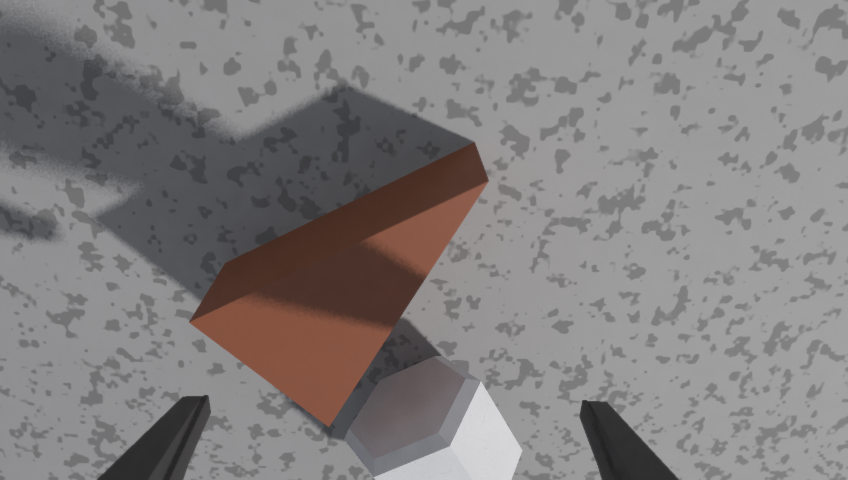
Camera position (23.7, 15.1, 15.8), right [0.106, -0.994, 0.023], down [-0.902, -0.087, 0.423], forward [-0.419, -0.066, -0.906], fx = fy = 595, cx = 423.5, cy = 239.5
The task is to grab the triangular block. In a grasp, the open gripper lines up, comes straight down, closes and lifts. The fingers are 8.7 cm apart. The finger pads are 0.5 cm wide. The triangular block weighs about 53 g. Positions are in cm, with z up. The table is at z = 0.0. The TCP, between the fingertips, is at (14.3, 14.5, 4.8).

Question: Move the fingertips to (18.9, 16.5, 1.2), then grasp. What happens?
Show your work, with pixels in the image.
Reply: Open fingertips: (160, 157) and (504, 166)
Their height above the table: 1.2 cm
Way in: clear.
The fingers overlap it by 2.0 cm from their tips.
Width at the pads: 1.5 cm
Once gripped, the pads press on it about 15° from head-on.
Weight: about 53 g
Center of mass: (337, 286), 4.7 cm horizontally from the middle of where it's gripped
The pads can hold that.
Answer: It's held firmly, and lifts cleanly.
